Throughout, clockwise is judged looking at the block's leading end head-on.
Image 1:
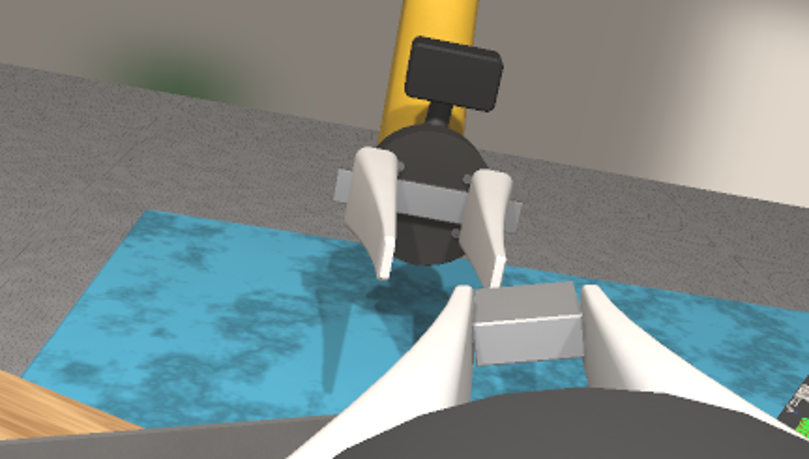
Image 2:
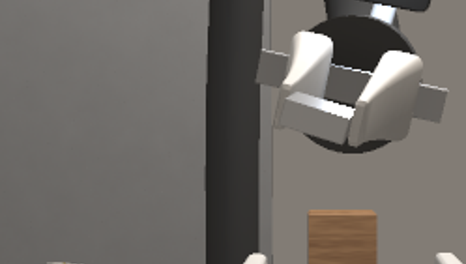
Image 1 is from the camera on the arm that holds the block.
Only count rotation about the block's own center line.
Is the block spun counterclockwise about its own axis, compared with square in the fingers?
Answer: no
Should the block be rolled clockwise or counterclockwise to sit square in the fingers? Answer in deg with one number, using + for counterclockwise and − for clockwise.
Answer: 5
